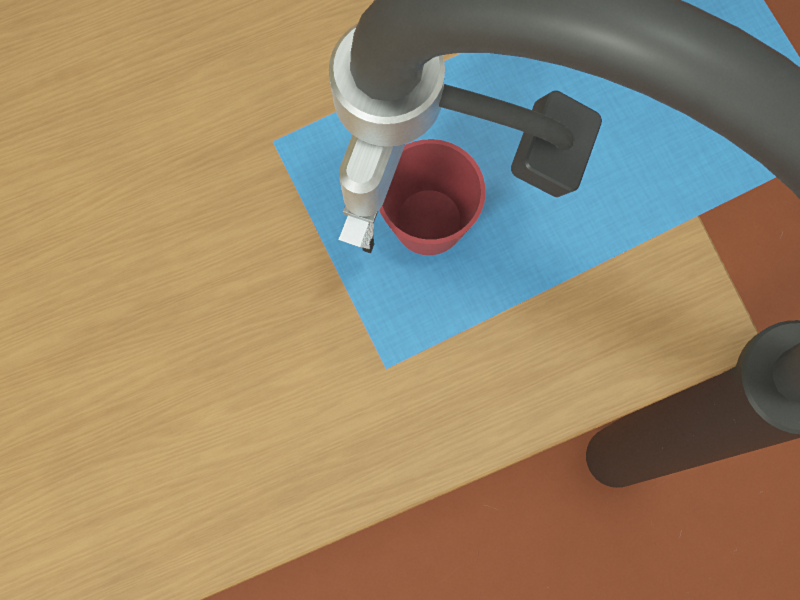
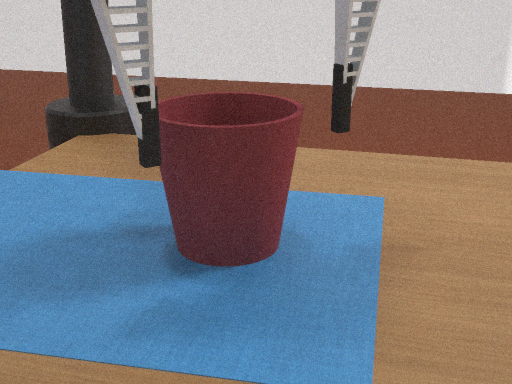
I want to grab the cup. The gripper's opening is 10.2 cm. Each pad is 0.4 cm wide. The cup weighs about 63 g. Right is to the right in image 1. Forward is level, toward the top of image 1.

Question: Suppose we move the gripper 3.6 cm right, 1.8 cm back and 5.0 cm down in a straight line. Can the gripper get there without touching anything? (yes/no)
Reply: yes
